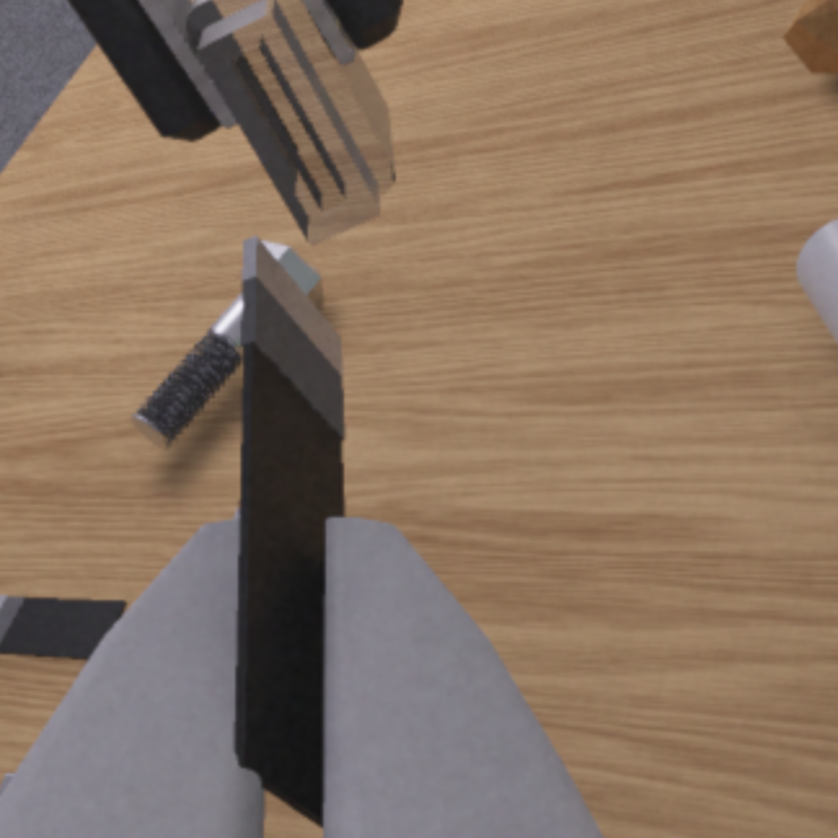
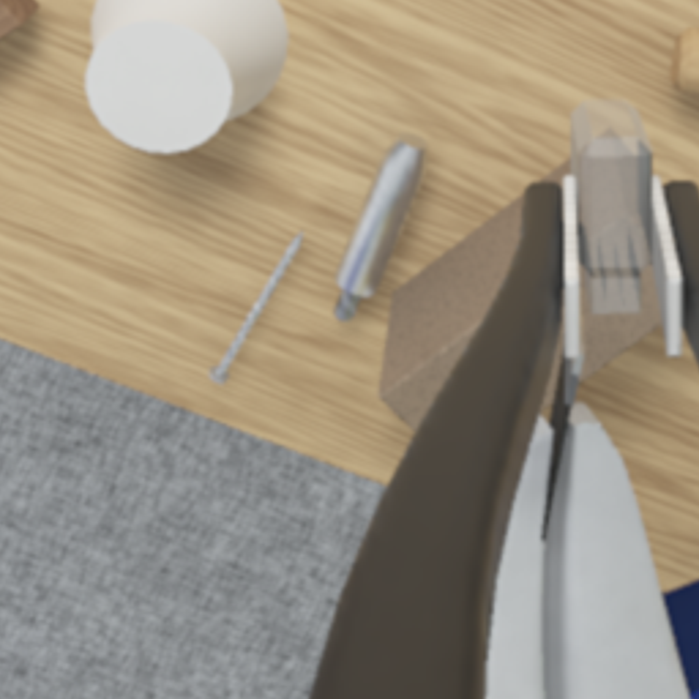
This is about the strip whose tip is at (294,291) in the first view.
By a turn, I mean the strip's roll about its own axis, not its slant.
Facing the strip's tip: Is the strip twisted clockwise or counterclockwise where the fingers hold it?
Clockwise

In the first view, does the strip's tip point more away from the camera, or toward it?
Away
